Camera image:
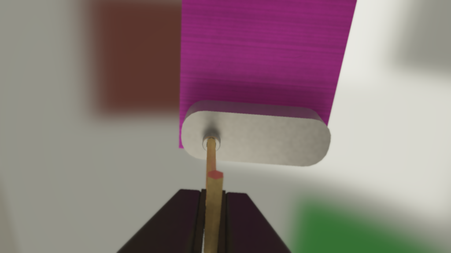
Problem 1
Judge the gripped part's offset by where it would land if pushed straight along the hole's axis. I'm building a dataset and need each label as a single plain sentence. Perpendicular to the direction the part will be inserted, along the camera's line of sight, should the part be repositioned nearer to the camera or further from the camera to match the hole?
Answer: It should be repositioned further from the camera.
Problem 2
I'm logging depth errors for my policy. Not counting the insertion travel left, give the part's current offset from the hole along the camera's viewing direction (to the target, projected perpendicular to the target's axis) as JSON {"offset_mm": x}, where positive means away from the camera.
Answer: {"offset_mm": -1.5}
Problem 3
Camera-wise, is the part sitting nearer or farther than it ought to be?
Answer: nearer
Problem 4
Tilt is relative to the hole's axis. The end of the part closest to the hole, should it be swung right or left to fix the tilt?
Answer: It should be swung right.
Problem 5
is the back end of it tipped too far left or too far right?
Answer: right
